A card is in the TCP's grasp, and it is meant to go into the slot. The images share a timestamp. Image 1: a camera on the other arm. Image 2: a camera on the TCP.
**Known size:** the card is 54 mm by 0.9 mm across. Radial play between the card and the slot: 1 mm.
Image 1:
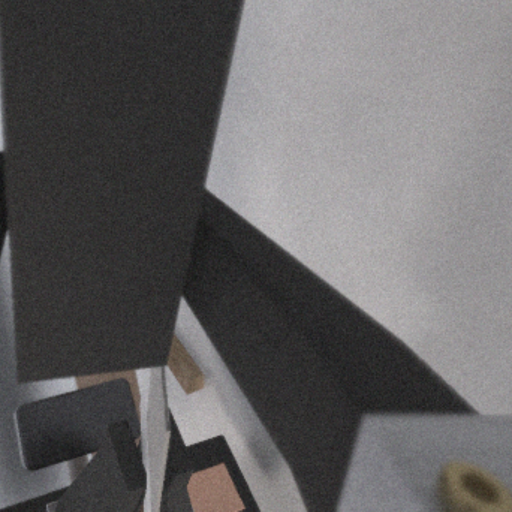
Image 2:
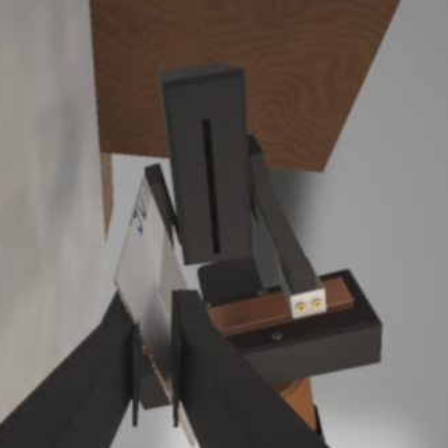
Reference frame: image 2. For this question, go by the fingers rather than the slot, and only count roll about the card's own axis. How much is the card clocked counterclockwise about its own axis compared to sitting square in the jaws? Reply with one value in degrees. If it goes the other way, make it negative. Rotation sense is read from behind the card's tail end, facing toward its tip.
21

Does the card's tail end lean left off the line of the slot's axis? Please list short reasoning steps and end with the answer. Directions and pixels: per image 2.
Tip at (167, 237)
50 mm back along its center line: (163, 298)
If it were straight, that would be at (173, 297)
The difference has a component of 9.7 px left
At about 3.19 px/mm, that's 9.7 / 3.19 = 3.0 mm
Its tail end leans asin(3.0 / 50) = 3° that way, so its tip points right
Answer: Yes

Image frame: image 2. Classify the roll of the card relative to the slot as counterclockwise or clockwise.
Counterclockwise

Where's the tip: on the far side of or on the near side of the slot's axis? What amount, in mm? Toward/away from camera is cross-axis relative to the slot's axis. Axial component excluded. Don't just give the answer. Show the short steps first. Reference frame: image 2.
Image 2: tip at (167, 237), slot at (211, 191)
Image 1: tip at (159, 321), slot at (72, 264)
Let g be the gap along the axis, d the offset away from image 2's camera, and s the offset to the right in image 2
s ≈ -21.8 mm
In image 2 it looks 9.4 mm out along the axis: 0.31 g + 0.94 d + 0.18 s = 9.4
In image 1 it looks 13.3 mm out along the axis: 0.7 g + 0.71 d + 0.04 s = 13.3
Solving: g = 8.8 mm, d = 11.3 mm
Answer: Far side, 11.3 mm

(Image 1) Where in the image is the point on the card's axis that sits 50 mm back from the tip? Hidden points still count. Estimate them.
(149, 426)

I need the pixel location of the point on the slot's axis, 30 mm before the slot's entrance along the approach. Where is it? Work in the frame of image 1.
(69, 337)

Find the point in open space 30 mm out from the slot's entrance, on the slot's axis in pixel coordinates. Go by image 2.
(222, 215)

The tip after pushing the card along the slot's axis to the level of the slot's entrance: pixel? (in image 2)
(166, 230)

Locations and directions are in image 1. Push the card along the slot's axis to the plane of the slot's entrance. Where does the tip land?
(163, 299)
